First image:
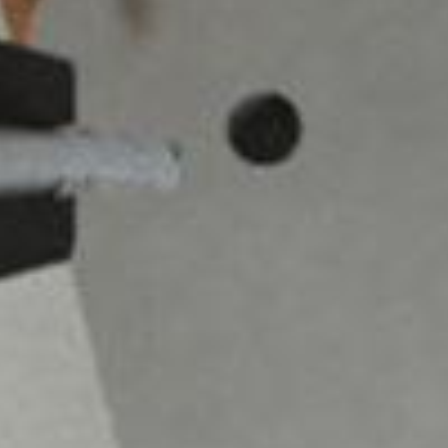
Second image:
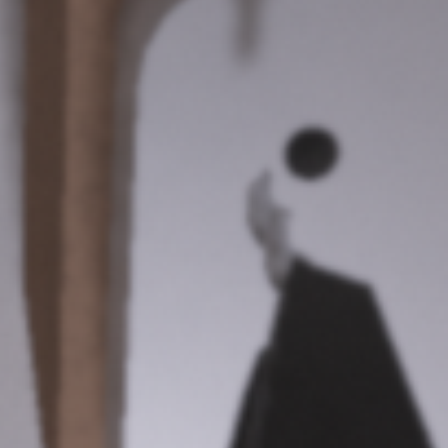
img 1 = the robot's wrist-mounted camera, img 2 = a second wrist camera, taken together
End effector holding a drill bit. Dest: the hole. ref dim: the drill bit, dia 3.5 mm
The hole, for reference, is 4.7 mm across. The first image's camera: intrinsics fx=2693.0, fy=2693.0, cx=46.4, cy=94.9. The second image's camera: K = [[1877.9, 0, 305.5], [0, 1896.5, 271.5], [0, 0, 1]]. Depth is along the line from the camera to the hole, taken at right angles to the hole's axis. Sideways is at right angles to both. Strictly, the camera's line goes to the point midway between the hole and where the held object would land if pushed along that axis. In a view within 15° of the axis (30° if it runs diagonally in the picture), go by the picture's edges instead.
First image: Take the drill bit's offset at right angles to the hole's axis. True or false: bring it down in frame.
False
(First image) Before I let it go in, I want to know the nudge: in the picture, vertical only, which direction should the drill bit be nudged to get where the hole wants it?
Up
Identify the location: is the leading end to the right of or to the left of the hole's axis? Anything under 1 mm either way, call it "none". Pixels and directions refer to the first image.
left
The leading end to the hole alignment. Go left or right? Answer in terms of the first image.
right
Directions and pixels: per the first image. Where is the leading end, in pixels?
(165, 161)
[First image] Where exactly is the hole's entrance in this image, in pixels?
(263, 128)
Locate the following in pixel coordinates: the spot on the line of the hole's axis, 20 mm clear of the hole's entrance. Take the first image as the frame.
(203, 124)
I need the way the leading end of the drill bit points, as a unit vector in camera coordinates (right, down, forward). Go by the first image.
[0.26, 0.03, 0.96]
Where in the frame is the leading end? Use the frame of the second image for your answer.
(258, 189)
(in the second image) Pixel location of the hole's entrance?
(311, 153)
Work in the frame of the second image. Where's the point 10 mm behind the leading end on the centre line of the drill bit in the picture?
(278, 239)
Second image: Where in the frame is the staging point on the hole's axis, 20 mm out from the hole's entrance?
(365, 252)
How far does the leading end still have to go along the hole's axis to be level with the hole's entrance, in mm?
6.1 mm
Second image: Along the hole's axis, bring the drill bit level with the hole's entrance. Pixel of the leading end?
(246, 161)
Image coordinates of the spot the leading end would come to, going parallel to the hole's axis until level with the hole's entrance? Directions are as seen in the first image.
(185, 161)
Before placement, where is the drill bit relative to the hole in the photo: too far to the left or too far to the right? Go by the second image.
It's too far to the left.
